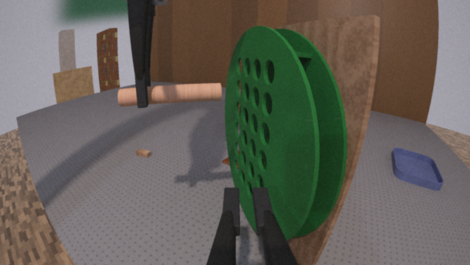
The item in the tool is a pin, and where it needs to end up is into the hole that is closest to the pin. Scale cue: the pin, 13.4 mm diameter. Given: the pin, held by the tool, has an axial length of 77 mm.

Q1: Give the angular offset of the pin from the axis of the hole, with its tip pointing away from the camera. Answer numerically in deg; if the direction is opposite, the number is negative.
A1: -3
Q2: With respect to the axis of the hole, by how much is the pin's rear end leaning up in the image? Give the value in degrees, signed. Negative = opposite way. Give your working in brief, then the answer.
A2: Tip at (220, 91)
50 mm back along its center line: (154, 95)
If it were straight, that would be at (154, 95)
The difference has a component of 0.7 px up in the image
At about 1.35 px/mm, that's 0.7 / 1.35 = 0.5 mm
Its rear end leans asin(0.5 / 50) = 1° that way, so its tip points down in the image
So: 1
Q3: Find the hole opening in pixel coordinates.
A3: (255, 97)
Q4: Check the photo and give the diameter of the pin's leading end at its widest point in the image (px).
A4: 17 px
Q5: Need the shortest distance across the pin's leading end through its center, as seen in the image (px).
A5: 3 px
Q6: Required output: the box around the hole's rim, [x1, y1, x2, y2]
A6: [251, 87, 258, 107]
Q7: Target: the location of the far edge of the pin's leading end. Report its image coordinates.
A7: (218, 92)
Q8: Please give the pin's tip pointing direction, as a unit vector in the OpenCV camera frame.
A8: [0.97, -0.06, 0.22]
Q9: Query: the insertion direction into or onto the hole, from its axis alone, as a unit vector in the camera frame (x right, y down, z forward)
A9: [0.96, -0.08, 0.26]
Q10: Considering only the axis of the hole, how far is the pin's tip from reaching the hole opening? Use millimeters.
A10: 28.2 mm
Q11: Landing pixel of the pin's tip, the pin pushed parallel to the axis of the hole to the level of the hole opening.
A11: (254, 90)
